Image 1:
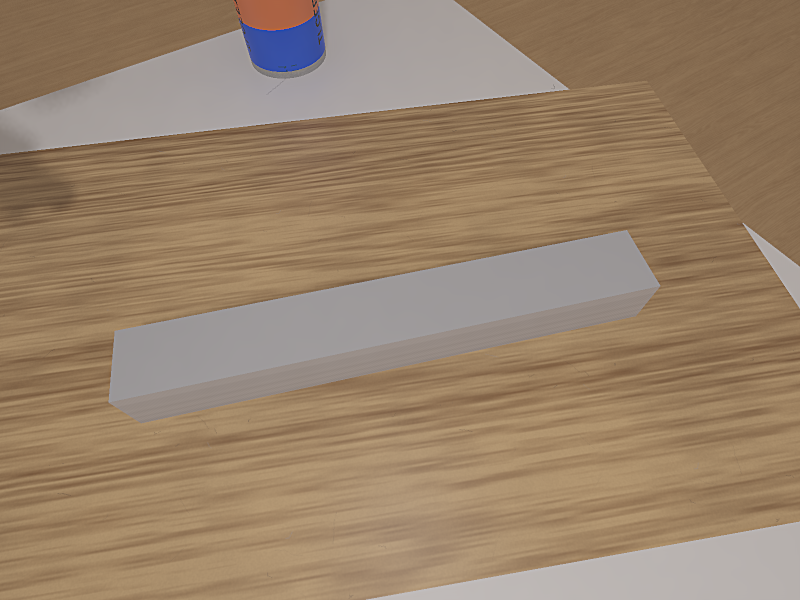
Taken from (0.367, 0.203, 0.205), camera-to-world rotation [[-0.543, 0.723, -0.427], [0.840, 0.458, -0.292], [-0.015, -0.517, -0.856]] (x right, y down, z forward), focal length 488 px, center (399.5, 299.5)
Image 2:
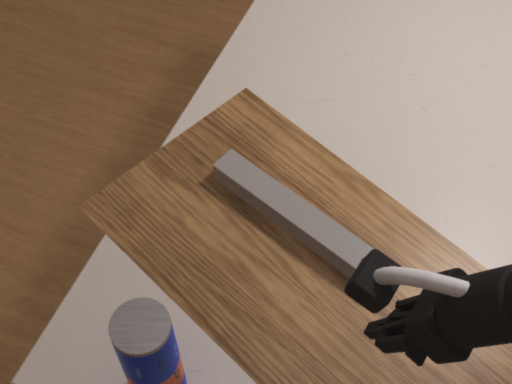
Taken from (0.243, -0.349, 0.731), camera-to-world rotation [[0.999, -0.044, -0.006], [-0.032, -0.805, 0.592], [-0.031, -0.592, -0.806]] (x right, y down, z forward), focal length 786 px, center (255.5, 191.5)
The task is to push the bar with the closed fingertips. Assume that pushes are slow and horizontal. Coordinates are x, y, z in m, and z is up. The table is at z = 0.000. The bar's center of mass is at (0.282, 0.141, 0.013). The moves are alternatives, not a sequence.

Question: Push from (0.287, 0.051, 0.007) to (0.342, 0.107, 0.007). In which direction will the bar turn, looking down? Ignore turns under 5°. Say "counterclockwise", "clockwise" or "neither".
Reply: counterclockwise

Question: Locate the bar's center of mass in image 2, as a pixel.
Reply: (297, 217)

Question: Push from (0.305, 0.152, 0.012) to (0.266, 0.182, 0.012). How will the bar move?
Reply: It slides along with almost no turn.

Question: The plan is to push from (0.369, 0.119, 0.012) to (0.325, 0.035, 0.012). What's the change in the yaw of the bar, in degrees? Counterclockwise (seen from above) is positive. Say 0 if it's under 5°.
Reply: -25
